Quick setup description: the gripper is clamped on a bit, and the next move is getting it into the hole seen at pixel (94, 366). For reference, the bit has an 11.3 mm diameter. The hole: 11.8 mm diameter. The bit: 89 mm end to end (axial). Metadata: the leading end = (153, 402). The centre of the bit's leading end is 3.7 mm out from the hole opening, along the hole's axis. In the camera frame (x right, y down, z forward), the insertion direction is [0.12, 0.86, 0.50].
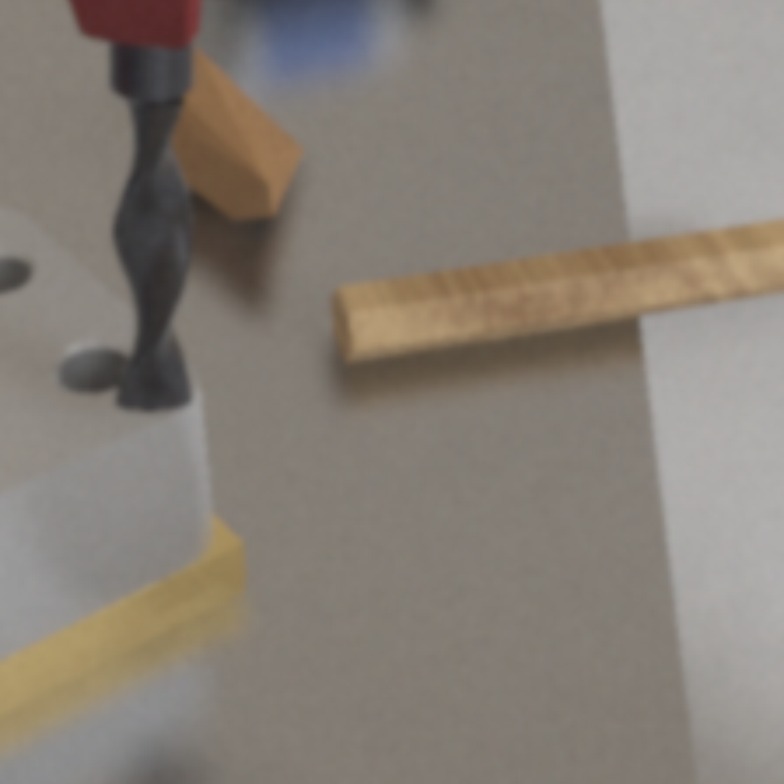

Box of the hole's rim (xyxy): [56, 342, 133, 390]
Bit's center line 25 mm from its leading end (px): (152, 250)
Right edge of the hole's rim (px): (133, 361)
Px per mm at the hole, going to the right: 6.5
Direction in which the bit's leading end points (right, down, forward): [0.03, 0.90, 0.43]
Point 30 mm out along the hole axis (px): (72, 199)
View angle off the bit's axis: 56 deg
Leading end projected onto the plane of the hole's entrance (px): (155, 422)
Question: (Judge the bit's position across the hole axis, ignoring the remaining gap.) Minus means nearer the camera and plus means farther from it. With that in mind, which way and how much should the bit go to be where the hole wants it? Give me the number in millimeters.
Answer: +15 mm
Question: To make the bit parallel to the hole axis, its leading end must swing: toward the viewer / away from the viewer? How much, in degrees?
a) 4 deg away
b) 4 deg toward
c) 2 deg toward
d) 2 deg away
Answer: a
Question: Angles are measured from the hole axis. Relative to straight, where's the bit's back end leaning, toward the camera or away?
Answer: It's leaning away from the camera.
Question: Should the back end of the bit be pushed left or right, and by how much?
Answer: Left, 5°
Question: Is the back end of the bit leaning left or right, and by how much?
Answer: Right, 5°
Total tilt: 7 deg
